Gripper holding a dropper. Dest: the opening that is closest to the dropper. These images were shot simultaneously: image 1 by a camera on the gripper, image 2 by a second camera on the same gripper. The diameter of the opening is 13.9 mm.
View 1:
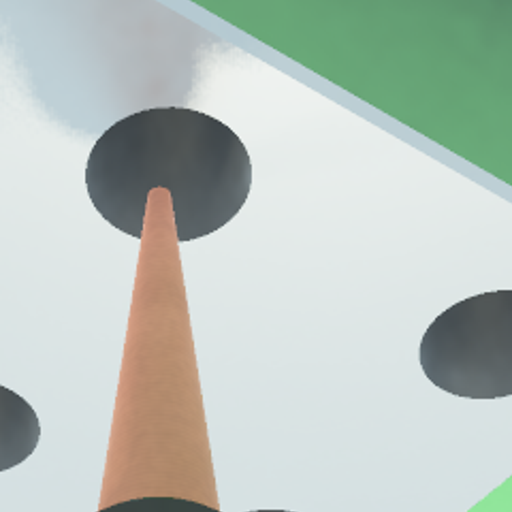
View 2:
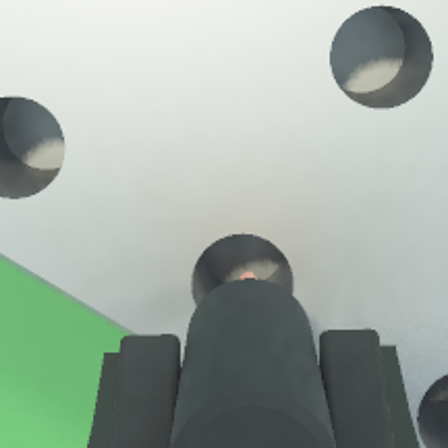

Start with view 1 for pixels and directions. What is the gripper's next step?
It's lined up and straight, so slide it straight in.
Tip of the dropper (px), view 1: (159, 196)
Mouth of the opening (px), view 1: (168, 177)
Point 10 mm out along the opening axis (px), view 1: (168, 261)
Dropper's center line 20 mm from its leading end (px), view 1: (159, 371)
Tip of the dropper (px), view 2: (248, 278)
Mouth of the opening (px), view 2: (242, 284)
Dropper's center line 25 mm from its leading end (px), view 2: (249, 315)
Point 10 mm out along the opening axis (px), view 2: (242, 298)
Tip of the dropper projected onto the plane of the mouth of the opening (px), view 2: (248, 277)
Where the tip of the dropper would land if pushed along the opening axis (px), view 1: (159, 187)
